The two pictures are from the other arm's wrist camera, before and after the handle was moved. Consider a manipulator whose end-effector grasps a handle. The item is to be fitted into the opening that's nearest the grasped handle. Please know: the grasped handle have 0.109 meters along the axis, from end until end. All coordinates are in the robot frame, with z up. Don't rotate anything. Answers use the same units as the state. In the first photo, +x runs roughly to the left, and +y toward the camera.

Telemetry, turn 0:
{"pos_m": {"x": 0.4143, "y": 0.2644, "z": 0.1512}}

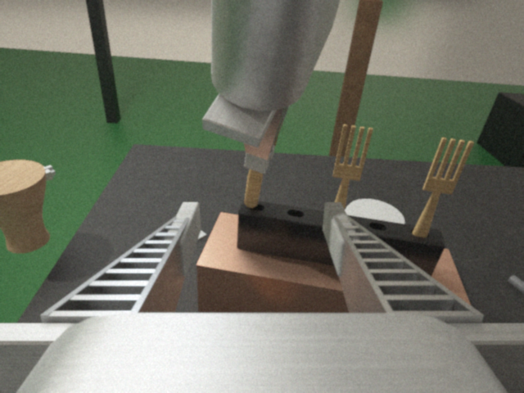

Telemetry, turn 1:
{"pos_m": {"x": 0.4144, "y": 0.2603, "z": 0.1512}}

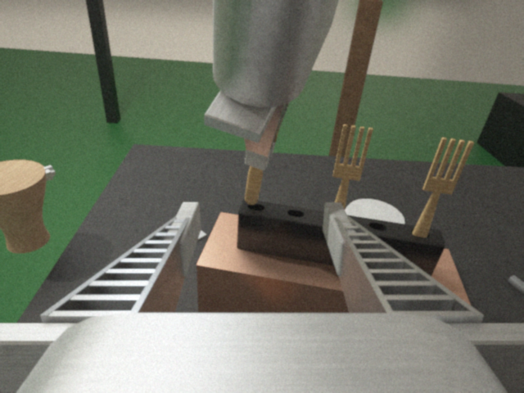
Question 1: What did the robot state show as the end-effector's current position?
{"x": 0.4144, "y": 0.2603, "z": 0.1512}

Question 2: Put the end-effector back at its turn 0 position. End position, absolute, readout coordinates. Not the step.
{"x": 0.4143, "y": 0.2644, "z": 0.1512}
